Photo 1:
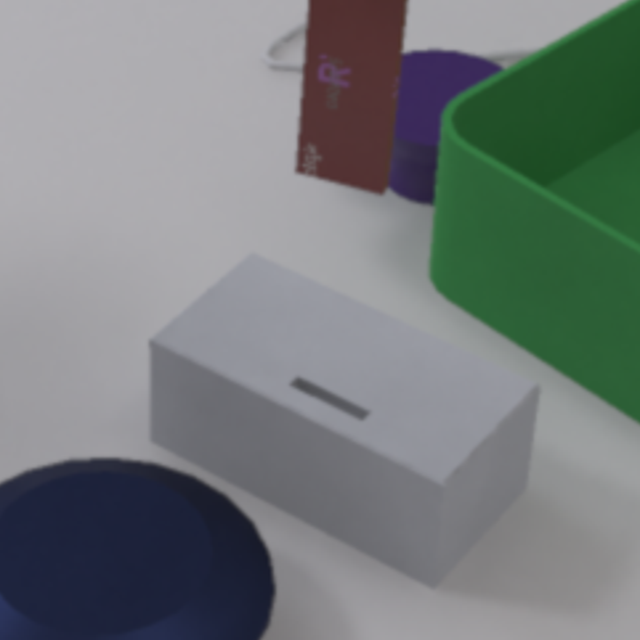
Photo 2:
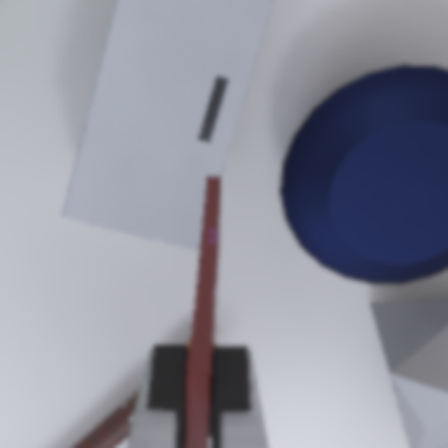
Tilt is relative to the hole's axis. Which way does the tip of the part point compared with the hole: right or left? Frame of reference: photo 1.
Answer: Left

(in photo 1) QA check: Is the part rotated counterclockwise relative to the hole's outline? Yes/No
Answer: Yes

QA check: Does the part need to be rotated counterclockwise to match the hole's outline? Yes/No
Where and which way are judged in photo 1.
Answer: No
